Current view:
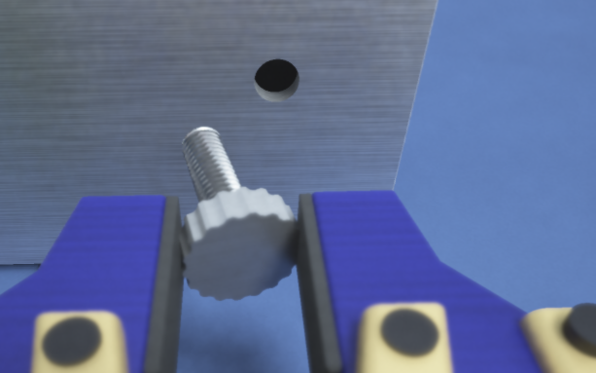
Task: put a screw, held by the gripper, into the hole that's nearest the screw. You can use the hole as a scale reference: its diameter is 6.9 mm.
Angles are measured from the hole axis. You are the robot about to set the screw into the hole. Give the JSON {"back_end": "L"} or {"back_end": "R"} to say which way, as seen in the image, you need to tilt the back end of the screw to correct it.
{"back_end": "L"}
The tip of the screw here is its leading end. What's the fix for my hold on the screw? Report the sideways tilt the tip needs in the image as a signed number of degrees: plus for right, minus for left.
14°
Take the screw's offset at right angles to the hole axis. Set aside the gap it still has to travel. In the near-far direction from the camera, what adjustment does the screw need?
Move it nearer the camera.
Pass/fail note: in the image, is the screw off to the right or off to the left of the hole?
Off to the left
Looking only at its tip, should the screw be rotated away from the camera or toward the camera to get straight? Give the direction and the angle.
Away from the camera, 3°
